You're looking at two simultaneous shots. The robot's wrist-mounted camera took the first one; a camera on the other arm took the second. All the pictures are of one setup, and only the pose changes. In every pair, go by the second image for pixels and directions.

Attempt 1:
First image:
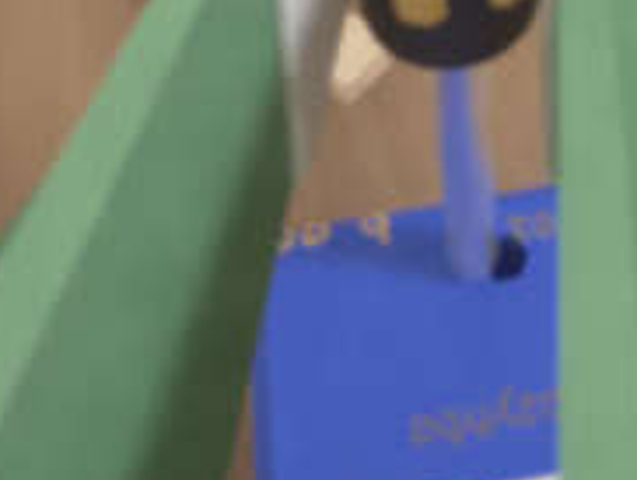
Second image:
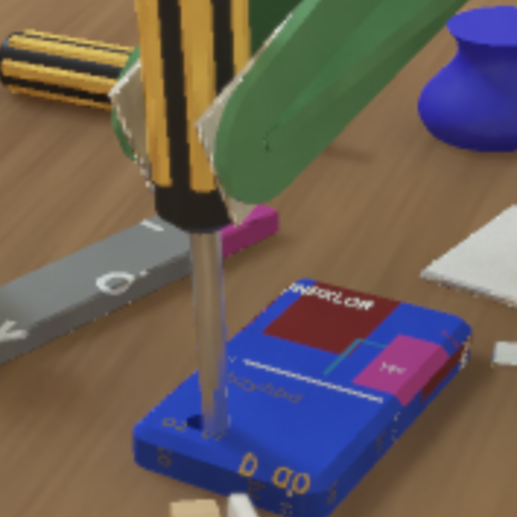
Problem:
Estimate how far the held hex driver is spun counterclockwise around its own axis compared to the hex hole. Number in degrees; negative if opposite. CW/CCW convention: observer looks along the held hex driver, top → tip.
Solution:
-1
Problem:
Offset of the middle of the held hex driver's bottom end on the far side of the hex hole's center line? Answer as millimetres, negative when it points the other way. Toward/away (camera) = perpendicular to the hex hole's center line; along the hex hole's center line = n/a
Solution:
-2
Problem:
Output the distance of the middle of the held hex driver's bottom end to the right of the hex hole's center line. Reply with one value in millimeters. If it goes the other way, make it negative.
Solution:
3

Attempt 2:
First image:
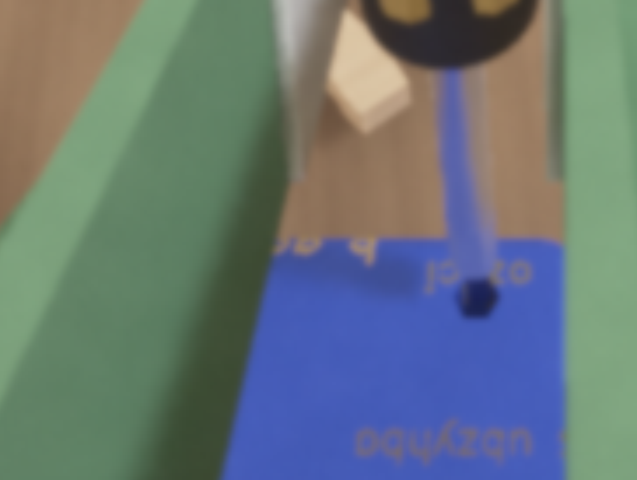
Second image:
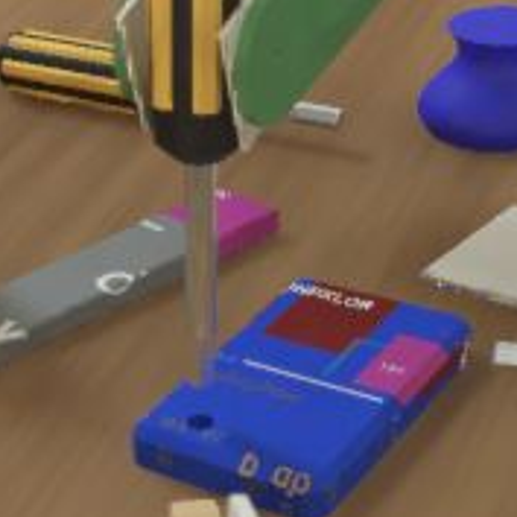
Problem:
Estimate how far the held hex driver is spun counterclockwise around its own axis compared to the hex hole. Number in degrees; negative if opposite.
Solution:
0
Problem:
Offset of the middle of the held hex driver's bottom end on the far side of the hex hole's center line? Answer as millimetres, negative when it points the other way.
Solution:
0
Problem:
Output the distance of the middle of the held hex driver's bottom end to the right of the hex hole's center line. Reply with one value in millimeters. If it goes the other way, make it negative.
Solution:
0

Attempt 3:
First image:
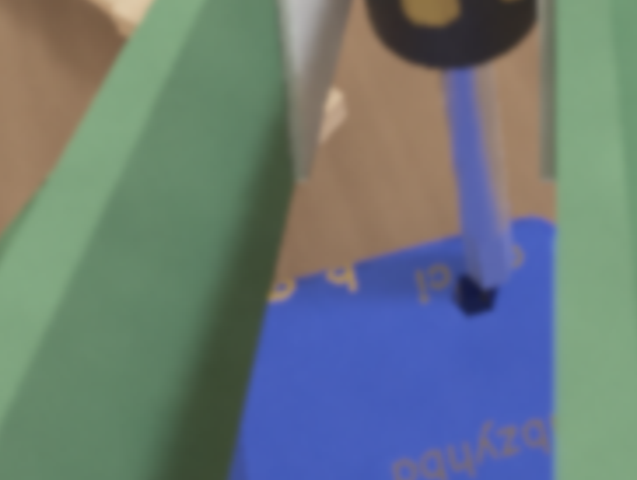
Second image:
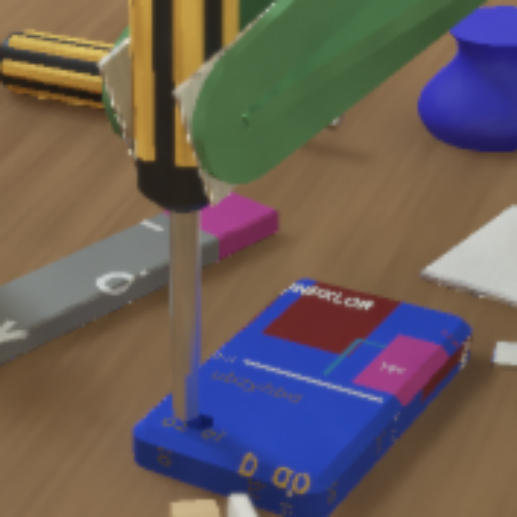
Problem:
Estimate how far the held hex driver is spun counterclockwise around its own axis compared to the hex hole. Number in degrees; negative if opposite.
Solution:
-1
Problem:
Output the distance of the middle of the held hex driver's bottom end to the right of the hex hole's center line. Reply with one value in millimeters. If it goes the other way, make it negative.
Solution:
-2
